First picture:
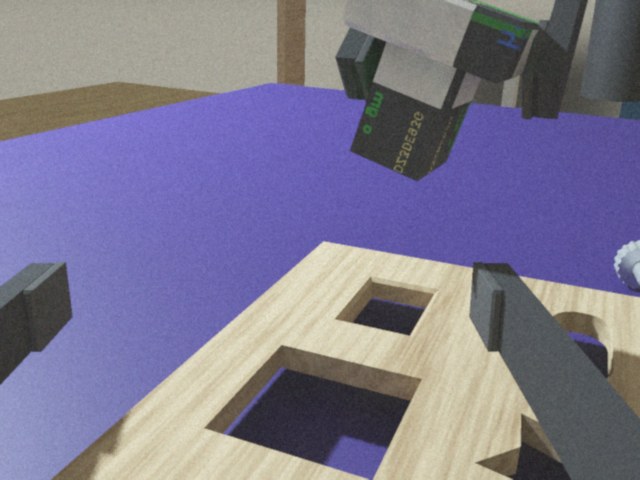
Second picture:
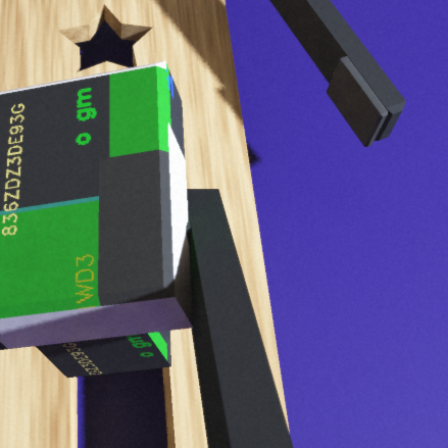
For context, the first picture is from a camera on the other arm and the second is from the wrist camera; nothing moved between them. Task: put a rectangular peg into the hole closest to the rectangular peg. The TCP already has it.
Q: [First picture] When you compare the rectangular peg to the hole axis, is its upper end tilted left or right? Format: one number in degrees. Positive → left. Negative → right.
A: -16
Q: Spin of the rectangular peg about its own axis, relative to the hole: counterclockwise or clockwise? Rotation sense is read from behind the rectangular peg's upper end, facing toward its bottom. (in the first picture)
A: Clockwise
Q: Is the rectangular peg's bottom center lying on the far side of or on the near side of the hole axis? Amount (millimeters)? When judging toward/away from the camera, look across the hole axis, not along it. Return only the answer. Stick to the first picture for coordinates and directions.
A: 0.0 mm
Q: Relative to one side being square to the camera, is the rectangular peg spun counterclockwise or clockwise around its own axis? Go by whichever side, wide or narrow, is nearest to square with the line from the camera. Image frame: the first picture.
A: Clockwise
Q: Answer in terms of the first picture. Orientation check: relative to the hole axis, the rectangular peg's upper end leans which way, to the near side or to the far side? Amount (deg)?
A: Near side, 2°
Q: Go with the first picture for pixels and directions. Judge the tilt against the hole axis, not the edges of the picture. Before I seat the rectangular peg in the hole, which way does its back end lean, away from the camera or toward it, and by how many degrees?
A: Toward the camera, by 2 degrees.
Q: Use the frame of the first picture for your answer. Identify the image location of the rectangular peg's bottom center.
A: (400,156)
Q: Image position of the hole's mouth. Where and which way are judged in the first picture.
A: (389,303)
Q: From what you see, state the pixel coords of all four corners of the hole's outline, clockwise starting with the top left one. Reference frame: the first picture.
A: (372,278), (435,290), (409,333), (339,318)
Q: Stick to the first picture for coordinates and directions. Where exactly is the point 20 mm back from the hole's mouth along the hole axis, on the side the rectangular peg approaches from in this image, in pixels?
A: (395,226)
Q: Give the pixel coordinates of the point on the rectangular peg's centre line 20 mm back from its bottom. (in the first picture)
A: (433,69)
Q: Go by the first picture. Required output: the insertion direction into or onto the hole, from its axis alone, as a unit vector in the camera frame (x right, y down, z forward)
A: [-0.02, 0.93, 0.37]
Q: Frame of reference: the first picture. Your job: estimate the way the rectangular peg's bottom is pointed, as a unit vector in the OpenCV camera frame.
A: [-0.29, 0.86, 0.42]
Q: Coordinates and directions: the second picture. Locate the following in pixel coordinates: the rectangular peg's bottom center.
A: (118,298)
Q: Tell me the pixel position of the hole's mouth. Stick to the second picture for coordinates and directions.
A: (120,388)
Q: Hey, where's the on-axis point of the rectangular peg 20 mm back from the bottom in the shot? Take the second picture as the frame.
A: (76,239)
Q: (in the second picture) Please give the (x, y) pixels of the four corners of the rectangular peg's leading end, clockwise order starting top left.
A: (71,236), (166,223), (171,366), (67,377)
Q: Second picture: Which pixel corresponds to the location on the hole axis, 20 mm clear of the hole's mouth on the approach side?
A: (120,343)
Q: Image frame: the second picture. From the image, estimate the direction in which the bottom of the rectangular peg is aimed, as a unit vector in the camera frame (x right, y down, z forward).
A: [0.28, 0.52, 0.81]
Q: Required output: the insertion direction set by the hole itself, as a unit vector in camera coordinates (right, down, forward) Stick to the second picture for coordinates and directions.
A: [0.00, 0.58, 0.81]
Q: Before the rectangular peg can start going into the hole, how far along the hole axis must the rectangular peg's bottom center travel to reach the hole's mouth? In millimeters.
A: 36.4 mm
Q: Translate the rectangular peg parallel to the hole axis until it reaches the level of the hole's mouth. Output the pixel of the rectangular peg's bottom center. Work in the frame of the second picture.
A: (120,388)
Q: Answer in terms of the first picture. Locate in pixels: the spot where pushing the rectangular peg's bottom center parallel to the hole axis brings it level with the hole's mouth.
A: (390,303)
